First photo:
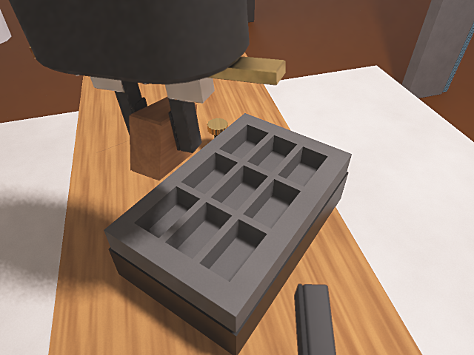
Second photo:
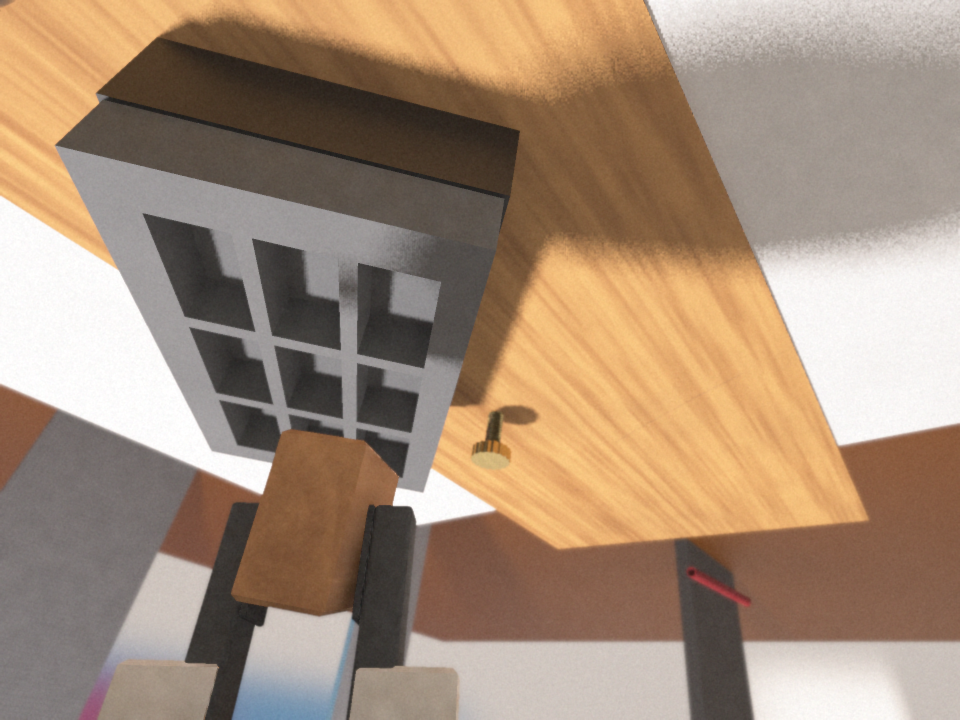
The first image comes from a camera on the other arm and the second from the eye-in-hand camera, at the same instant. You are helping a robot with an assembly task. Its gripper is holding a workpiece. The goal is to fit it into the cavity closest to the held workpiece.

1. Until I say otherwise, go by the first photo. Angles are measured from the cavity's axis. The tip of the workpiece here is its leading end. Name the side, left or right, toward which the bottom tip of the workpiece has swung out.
left
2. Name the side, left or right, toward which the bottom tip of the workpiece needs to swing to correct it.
right
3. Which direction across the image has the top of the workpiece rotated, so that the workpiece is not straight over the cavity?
Right
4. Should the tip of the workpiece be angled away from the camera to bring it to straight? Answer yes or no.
yes
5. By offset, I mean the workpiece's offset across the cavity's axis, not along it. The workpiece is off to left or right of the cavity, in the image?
Right
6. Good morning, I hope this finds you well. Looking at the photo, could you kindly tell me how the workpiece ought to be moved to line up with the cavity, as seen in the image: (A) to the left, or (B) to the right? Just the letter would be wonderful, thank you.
A
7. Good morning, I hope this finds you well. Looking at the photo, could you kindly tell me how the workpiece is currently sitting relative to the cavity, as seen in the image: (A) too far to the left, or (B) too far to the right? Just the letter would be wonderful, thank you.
B
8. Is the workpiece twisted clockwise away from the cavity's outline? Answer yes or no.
No
